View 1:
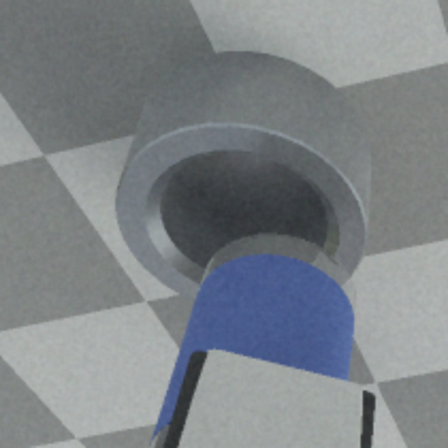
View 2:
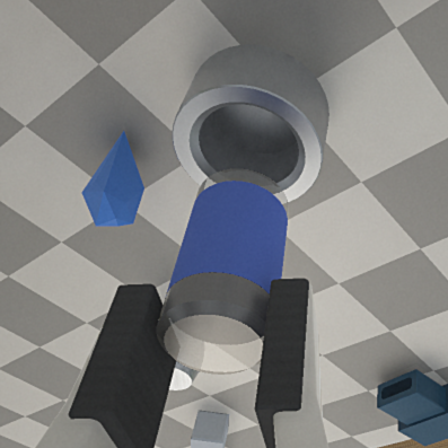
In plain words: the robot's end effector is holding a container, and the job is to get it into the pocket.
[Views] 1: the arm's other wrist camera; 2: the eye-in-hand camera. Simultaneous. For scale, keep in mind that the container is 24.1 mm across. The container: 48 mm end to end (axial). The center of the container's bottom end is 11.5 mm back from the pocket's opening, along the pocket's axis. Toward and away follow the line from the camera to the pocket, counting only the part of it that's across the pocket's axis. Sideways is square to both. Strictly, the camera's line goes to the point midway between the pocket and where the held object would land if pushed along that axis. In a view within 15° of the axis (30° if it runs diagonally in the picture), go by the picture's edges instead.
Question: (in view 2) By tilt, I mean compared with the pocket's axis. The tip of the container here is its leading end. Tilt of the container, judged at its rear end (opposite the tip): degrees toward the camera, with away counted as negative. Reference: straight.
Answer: 5°
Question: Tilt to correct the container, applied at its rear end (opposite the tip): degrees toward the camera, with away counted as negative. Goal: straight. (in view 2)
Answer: -5°
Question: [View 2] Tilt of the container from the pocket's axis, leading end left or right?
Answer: Left
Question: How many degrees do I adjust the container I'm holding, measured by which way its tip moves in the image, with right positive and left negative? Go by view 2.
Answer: 3°
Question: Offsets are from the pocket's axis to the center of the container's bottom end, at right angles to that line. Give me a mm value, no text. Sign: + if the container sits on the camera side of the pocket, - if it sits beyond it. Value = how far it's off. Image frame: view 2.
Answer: -6.9
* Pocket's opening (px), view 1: (244, 229)
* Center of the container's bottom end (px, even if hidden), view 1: (282, 288)
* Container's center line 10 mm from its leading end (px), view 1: (273, 329)
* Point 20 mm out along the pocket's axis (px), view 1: (228, 315)
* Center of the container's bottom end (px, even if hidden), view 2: (244, 201)
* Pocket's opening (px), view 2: (247, 152)
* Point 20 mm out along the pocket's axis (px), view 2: (232, 202)
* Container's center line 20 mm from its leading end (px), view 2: (233, 253)
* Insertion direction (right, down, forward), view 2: [0.05, -0.73, 0.68]
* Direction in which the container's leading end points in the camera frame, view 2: [-0.02, -0.69, 0.72]
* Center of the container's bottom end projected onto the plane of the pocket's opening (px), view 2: (251, 173)
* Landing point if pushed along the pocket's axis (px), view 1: (288, 240)
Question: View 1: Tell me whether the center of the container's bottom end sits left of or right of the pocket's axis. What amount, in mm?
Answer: 7.3 mm right
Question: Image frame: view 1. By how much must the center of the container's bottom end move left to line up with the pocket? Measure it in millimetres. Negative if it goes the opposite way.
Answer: +7.3
